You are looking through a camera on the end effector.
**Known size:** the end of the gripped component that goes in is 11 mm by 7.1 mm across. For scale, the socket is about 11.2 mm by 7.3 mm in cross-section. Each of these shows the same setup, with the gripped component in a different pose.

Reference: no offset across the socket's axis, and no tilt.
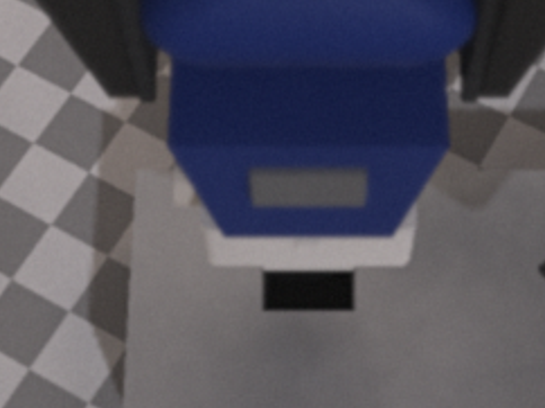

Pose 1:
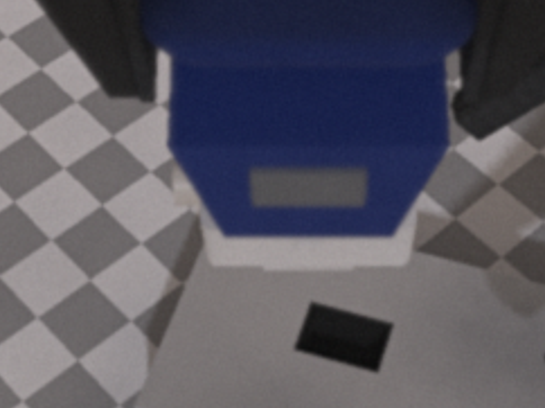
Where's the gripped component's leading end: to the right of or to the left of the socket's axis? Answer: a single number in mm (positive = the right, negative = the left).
-5.1

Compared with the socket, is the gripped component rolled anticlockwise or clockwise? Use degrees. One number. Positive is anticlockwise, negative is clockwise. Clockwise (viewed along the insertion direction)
17

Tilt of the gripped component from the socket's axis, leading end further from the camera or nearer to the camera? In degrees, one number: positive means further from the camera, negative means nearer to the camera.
9

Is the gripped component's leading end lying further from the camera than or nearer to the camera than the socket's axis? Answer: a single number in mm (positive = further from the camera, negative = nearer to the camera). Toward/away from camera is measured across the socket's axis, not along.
1.2
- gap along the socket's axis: 20.2 mm

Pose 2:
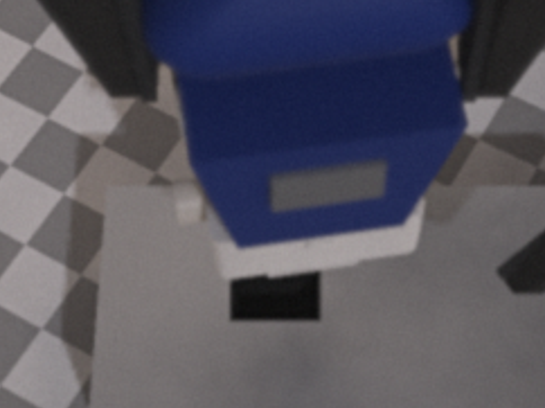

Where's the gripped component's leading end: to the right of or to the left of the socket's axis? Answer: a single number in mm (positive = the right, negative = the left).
4.5

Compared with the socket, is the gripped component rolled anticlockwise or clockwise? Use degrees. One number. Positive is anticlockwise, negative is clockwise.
9

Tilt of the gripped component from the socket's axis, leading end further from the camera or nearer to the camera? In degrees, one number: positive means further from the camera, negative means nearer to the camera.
3
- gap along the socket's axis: 13.1 mm

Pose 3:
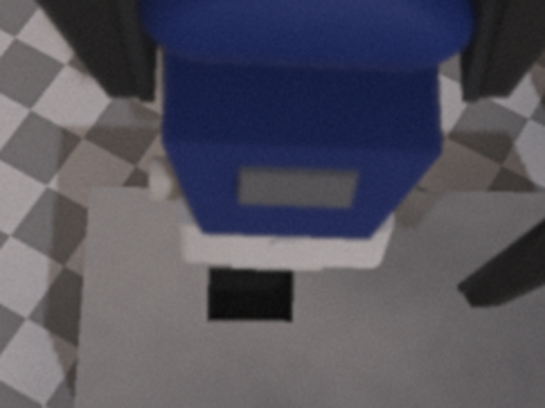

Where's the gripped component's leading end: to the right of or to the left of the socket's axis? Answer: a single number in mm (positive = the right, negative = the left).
3.7

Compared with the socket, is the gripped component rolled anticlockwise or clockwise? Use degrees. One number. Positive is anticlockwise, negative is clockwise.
0

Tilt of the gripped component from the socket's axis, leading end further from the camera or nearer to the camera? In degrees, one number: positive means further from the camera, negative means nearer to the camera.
0

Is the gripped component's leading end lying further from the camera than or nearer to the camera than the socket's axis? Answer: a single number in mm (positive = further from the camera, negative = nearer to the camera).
-2.4
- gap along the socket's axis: 21.7 mm

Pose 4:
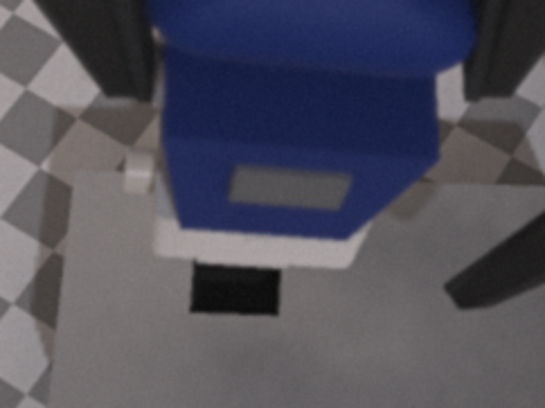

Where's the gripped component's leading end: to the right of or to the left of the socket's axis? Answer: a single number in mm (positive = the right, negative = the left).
1.7

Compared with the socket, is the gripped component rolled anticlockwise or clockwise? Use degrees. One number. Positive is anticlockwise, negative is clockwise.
2

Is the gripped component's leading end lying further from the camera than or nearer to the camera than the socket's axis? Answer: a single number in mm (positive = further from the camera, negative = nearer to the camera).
-0.4
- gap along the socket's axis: 15.4 mm

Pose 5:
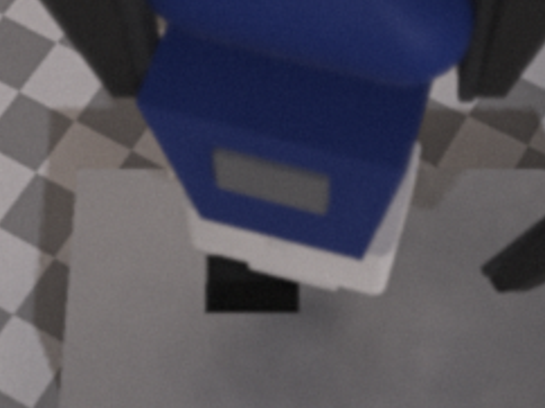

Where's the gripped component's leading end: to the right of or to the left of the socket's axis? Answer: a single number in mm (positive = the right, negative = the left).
6.2

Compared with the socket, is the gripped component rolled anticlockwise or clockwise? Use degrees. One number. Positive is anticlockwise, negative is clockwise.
-16

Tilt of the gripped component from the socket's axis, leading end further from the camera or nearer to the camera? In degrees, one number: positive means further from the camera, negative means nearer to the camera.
-2

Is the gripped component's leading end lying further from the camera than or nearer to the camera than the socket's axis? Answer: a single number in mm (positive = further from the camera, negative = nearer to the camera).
0.2
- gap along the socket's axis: 7.1 mm

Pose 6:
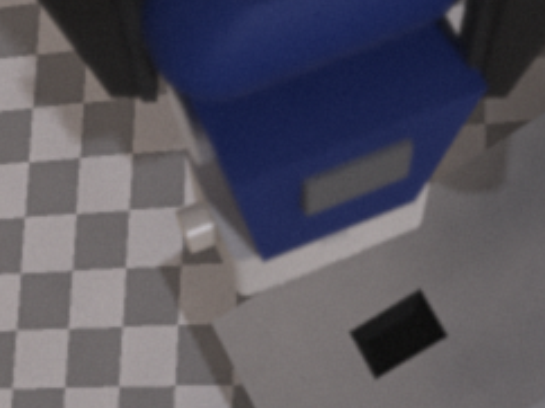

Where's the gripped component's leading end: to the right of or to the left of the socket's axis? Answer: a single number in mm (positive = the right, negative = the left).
-5.0

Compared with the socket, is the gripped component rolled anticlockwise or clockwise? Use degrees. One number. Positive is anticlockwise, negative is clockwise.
-3

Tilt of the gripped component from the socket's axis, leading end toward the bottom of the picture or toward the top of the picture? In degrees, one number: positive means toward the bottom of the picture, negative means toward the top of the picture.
10

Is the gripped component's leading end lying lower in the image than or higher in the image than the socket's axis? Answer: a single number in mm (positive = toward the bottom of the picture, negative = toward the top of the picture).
-6.4
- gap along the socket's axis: 26.9 mm
